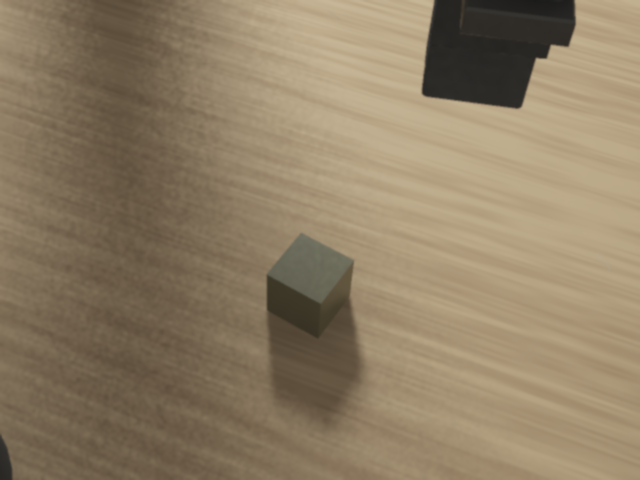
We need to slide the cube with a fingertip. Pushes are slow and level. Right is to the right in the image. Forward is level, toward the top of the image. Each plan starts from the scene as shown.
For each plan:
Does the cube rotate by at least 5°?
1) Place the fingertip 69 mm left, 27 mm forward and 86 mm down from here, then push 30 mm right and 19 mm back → Yes.
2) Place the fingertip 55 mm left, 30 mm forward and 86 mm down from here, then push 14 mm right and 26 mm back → Yes.
